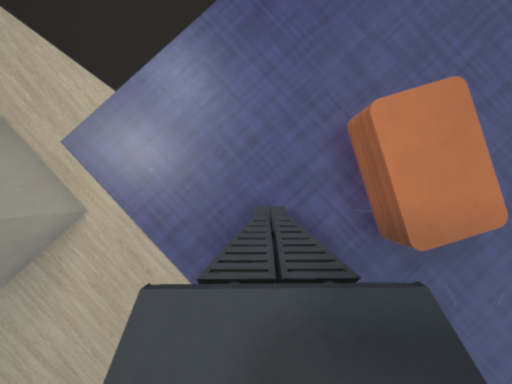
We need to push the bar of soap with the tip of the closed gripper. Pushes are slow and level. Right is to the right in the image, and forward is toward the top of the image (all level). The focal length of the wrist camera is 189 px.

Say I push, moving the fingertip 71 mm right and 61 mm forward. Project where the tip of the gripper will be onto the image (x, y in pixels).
[379, 115]

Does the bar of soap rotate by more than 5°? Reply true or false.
true
